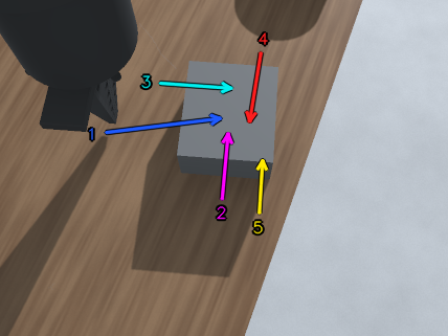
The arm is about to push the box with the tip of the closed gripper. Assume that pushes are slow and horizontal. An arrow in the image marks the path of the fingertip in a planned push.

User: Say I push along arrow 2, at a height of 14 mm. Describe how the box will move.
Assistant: It slides along with almost no turn.

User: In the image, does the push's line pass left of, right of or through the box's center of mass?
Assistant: Through it

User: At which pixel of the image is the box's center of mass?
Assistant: (229, 120)

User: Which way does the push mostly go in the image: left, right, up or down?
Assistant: up

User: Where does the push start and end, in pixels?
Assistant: From (222, 198) to (228, 134)
